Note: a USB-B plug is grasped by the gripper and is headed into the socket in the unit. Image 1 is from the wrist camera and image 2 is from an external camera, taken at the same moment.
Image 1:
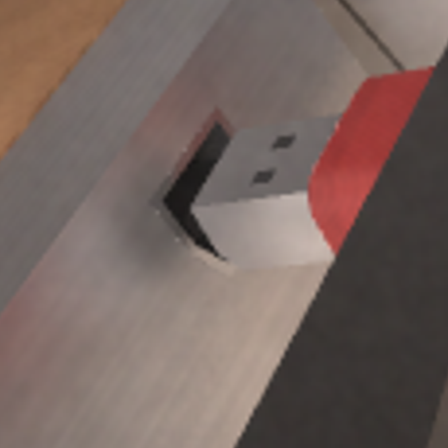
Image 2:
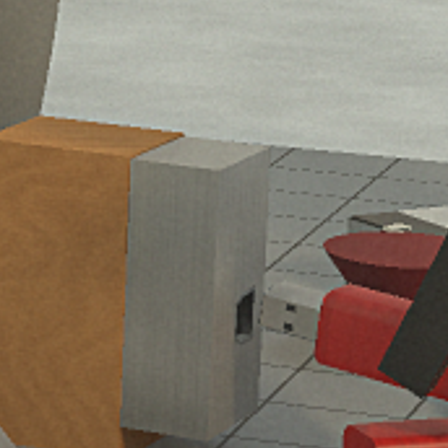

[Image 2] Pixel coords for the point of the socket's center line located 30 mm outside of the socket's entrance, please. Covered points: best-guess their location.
(409, 341)
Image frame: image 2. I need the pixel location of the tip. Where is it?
(270, 305)
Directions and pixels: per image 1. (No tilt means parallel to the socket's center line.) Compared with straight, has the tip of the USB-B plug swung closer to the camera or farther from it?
closer
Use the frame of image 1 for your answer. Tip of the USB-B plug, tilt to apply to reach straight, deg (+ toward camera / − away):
-9°
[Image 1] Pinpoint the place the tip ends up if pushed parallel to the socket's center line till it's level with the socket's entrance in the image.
(194, 213)
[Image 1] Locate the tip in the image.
(234, 206)
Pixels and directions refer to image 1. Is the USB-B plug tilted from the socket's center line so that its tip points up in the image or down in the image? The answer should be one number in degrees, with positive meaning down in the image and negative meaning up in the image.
-3
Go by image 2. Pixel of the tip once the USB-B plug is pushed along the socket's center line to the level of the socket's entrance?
(247, 302)
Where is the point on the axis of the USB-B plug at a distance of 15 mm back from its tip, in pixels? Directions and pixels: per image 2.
(347, 327)
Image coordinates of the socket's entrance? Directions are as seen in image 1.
(218, 197)
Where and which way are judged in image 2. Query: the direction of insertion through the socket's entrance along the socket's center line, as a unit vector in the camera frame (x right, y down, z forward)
[-0.83, -0.11, 0.54]
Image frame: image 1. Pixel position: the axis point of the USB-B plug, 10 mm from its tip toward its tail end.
(344, 191)
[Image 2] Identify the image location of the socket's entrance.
(244, 317)
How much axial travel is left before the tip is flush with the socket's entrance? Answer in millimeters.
4 mm
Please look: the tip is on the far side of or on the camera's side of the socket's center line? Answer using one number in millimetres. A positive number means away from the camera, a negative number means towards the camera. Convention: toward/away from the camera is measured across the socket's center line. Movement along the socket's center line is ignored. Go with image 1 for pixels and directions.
-3
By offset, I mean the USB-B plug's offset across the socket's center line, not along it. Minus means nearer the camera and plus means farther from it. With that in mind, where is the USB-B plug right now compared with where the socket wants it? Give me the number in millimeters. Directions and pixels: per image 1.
-3 mm
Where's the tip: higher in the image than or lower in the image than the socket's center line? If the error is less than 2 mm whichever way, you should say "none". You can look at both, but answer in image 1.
none
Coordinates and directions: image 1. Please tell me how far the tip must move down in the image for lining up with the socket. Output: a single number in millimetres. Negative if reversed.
-1
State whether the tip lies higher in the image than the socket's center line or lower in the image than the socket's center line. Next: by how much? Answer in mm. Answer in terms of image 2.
3 mm higher
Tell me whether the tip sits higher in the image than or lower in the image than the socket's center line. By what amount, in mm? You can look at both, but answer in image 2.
3 mm higher
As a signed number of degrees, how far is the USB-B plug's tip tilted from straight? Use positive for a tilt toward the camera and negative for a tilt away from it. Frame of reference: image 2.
-6°
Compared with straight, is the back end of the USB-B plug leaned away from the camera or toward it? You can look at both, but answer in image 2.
Toward the camera
